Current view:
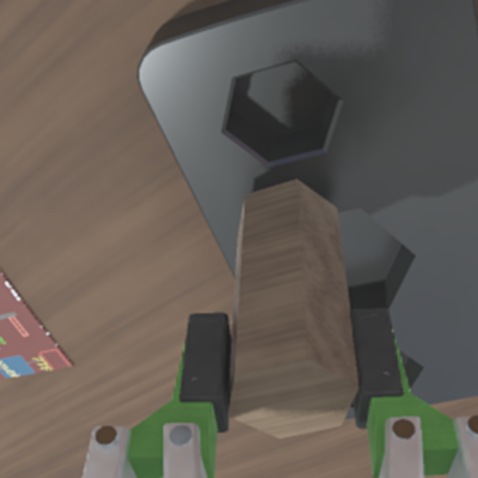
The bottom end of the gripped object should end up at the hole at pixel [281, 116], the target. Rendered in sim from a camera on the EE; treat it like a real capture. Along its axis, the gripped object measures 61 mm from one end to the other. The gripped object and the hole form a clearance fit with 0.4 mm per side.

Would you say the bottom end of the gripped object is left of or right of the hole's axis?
right
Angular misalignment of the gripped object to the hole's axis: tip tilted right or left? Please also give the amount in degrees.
left, 1 degree
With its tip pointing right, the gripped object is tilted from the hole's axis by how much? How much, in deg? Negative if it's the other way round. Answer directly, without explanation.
-1
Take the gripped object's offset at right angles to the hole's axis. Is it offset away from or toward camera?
Away
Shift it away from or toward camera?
Toward
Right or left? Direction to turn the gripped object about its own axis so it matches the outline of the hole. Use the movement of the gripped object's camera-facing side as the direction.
right
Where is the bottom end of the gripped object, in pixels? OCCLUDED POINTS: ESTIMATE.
(286, 222)
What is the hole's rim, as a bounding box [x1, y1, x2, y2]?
[226, 65, 337, 162]
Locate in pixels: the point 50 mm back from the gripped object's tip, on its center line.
(290, 360)
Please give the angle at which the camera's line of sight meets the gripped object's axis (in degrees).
38 degrees
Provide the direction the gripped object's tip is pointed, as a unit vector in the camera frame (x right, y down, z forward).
[-0.03, -0.75, 0.66]
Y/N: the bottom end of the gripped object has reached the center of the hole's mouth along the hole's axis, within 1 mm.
no
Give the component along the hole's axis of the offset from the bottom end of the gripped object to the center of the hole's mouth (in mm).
5.3 mm
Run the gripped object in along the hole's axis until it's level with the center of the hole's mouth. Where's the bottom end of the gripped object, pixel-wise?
(286, 210)
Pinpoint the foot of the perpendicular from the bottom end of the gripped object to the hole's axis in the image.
(280, 125)
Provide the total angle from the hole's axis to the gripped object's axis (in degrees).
1 degree
